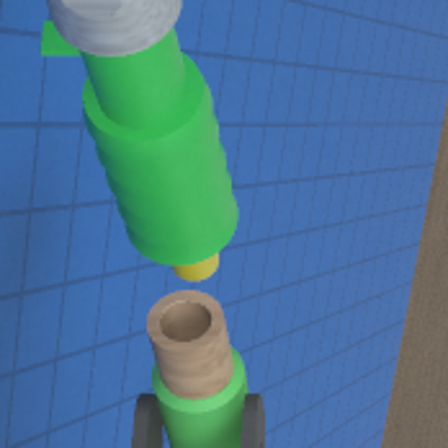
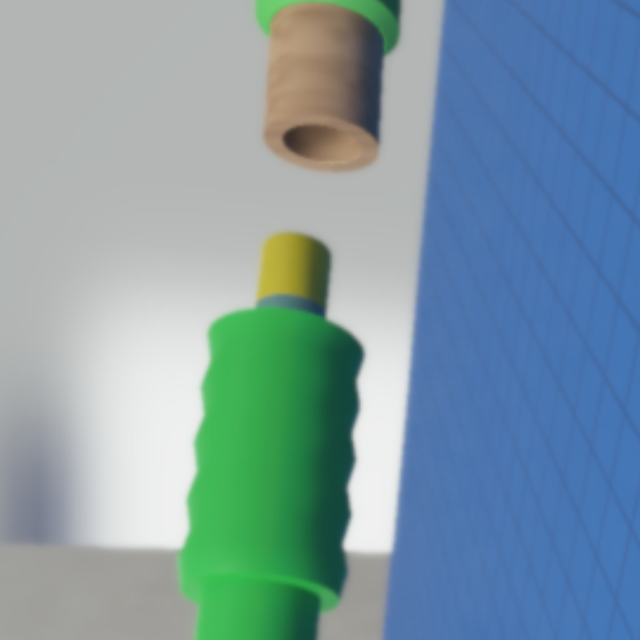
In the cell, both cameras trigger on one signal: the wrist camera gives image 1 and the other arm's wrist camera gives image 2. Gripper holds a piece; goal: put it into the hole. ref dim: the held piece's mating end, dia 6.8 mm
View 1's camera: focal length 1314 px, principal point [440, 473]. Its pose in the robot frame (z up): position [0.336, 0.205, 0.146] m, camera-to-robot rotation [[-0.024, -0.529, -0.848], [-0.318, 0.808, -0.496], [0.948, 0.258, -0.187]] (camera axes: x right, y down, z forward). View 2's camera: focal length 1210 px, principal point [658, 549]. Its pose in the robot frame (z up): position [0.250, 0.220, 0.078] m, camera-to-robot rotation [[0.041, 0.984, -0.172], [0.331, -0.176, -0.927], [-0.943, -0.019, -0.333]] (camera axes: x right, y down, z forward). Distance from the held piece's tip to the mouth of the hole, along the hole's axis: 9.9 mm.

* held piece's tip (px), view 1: [195, 261]
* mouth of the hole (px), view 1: [185, 320]
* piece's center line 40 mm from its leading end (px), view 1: [135, 66]
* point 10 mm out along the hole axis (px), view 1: [174, 275]
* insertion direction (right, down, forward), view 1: [-0.02, 0.52, 0.86]
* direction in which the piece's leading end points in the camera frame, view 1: [-0.01, 0.38, 0.92]
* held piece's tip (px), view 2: [297, 250]
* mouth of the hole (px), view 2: [322, 144]
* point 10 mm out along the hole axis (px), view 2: [316, 239]
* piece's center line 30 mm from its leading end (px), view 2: [268, 534]
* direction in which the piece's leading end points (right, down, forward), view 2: [-0.01, -0.94, 0.33]
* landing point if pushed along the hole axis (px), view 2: [303, 158]
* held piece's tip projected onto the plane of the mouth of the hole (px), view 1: [205, 306]
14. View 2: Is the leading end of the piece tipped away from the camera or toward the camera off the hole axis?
away
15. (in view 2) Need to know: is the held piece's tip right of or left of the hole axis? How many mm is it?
left, 2 mm
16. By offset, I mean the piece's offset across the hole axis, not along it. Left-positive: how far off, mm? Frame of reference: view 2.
2 mm
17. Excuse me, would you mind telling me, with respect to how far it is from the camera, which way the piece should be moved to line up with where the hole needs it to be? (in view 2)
Nearer the camera
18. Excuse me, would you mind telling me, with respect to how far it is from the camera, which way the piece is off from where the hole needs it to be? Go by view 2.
Too far from the camera
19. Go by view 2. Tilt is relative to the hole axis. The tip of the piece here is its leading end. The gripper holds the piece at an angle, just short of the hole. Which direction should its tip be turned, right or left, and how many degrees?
Left, 2 degrees
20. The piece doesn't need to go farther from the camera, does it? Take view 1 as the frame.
No, it doesn't.
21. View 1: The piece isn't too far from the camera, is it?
Yes, it is.
